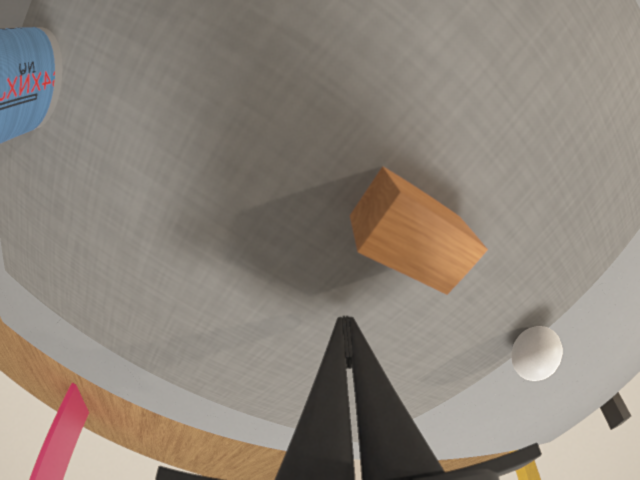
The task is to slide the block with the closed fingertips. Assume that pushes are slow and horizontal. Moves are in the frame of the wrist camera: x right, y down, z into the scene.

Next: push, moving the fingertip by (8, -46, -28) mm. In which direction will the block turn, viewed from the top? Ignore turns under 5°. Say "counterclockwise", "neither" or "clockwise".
clockwise

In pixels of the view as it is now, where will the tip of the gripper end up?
(373, 220)

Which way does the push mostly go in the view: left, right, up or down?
up

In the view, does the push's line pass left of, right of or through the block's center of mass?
Left of it

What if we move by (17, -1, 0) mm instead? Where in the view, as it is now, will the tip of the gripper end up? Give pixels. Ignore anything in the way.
(379, 319)

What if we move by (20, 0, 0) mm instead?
(385, 320)
